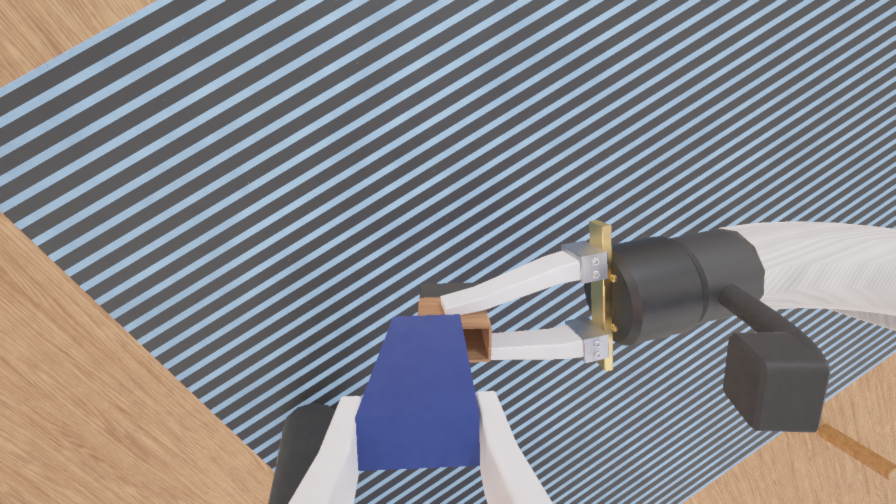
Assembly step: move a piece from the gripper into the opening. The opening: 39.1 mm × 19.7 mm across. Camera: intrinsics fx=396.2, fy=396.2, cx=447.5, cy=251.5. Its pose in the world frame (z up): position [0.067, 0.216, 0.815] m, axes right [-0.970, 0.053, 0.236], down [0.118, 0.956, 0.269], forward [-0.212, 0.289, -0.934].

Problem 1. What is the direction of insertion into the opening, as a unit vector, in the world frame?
[-0.20, 0.01, -0.98]
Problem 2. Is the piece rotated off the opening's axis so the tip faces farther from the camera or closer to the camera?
farther
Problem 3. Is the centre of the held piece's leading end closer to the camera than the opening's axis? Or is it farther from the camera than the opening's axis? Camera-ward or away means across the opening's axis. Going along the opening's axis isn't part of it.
closer
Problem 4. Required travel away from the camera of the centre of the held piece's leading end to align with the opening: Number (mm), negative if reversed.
10.8
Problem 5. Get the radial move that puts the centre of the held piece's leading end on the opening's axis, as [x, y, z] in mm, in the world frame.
[-14.1, 11.2, 3.0]
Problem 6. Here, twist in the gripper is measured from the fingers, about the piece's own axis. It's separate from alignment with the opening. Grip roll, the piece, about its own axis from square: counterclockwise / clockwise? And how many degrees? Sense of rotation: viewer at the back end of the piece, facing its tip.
2° counterclockwise
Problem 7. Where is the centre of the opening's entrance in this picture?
(454,345)
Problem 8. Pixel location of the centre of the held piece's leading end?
(427,330)
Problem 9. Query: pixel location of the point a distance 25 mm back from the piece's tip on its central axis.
(425,347)
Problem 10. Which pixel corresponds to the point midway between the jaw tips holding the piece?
(419,418)
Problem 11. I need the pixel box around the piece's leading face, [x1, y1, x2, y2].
[393, 314, 460, 346]
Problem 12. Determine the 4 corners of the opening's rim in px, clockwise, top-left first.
(418,330), (489,328), (488,359), (419,361)
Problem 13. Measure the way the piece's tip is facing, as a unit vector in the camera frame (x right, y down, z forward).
[-0.03, -0.13, 0.99]
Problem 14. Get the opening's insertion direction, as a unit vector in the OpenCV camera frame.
[-0.03, -0.28, 0.96]
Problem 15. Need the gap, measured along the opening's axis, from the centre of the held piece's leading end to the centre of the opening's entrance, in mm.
2.0
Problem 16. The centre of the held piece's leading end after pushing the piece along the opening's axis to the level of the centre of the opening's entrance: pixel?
(427,328)
